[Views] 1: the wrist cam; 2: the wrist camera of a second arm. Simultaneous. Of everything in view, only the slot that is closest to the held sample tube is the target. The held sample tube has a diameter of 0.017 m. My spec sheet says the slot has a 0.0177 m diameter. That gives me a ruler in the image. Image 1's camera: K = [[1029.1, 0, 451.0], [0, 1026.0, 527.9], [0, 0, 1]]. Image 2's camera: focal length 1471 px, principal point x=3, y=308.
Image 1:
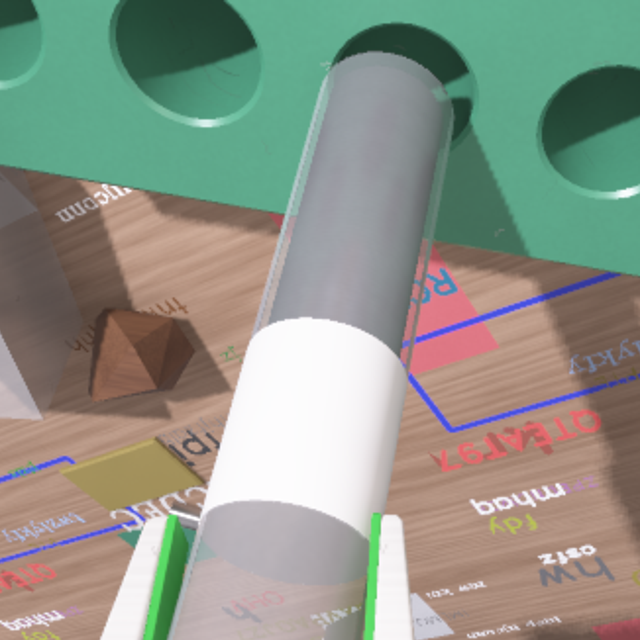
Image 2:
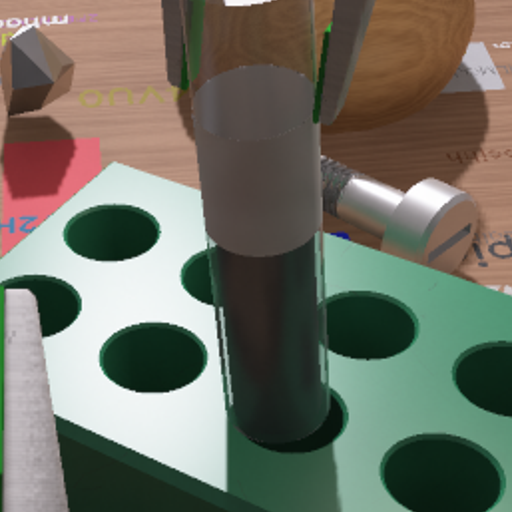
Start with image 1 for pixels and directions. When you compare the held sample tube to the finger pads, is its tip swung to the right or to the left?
Right
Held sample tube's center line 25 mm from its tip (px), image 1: x=353, y=255

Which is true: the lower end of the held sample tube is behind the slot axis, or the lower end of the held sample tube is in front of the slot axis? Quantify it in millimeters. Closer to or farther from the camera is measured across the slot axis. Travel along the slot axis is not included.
1.2 mm behind

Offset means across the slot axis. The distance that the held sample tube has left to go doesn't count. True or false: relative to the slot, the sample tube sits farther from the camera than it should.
True
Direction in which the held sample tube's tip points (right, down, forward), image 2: [0.18, 0.71, 0.68]
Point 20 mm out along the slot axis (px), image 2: x=294, y=319
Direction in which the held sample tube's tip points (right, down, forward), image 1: [0.12, -0.87, 0.48]
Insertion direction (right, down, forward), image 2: [0.08, 0.77, 0.63]

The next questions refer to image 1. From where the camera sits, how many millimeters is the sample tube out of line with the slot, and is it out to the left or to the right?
1.6 mm, to the left

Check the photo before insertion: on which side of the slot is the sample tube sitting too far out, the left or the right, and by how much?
The left, 1.6 mm
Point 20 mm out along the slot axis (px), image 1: x=384, y=197
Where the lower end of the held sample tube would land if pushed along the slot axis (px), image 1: x=388, y=102

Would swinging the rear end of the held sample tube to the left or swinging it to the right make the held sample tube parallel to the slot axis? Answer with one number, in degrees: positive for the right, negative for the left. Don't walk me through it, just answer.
1
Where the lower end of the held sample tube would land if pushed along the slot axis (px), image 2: x=277, y=412

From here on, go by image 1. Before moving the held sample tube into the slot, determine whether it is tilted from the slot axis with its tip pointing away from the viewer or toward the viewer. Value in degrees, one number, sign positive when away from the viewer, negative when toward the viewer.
-7
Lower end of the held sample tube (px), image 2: x=277, y=408
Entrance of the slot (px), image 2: x=289, y=412
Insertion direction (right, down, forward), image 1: [0.08, -0.81, 0.58]
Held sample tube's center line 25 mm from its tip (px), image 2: x=269, y=299
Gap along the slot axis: 1.1 mm
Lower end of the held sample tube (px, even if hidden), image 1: x=387, y=107
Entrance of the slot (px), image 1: x=403, y=97

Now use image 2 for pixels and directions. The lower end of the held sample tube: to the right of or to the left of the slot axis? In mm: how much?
2.0 mm left

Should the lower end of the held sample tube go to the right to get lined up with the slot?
Yes
